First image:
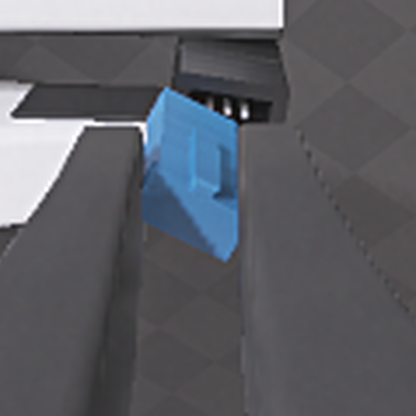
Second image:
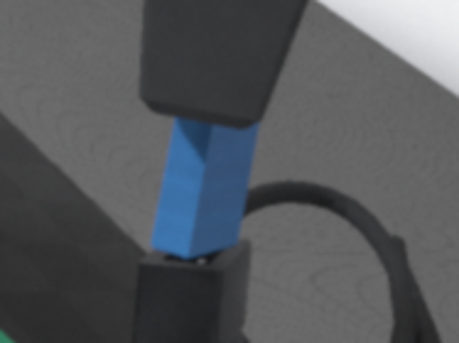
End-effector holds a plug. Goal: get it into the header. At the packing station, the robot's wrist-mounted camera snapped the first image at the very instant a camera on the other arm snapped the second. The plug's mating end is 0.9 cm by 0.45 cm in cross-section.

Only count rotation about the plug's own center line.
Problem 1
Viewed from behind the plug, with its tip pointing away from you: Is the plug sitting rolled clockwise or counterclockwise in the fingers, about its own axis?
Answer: Clockwise

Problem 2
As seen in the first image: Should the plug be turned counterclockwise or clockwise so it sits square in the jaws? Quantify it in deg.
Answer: Counterclockwise, 28.9°
